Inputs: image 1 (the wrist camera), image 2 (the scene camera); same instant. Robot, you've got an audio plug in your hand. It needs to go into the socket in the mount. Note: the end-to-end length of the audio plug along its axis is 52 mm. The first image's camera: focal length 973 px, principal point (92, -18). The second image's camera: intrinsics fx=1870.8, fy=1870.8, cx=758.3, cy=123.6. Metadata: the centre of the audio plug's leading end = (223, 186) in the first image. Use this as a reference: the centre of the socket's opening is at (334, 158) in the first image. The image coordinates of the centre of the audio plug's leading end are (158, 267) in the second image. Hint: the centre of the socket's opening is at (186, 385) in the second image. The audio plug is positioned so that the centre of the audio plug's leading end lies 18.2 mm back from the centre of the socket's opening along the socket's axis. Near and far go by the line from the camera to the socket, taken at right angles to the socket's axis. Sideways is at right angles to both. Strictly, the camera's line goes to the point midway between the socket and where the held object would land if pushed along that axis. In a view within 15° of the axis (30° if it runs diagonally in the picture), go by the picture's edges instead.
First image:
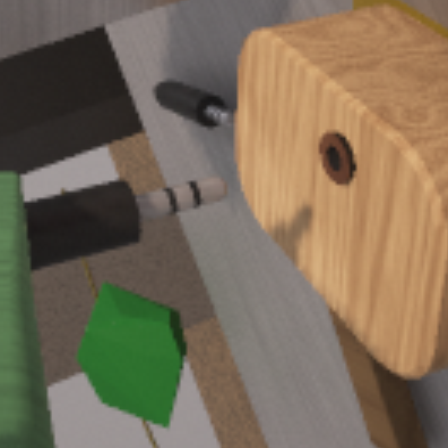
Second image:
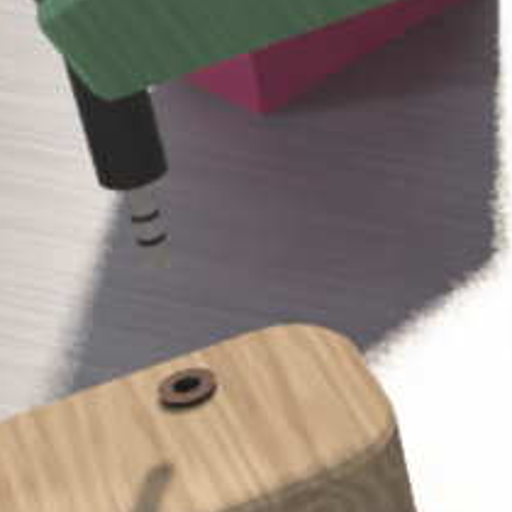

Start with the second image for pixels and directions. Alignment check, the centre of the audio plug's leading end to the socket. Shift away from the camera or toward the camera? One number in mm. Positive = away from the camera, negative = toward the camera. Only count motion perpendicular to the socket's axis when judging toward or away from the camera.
-0.5
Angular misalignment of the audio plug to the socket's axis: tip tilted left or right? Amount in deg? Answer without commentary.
0.0 degrees
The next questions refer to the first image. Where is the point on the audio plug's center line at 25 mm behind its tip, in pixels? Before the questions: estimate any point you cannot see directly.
(51, 230)
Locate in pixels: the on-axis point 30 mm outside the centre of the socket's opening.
(143, 207)
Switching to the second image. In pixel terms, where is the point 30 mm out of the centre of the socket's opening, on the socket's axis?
(133, 191)
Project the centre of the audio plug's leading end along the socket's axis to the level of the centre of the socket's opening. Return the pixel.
(190, 381)
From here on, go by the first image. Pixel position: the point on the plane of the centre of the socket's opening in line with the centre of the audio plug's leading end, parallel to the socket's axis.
(336, 157)
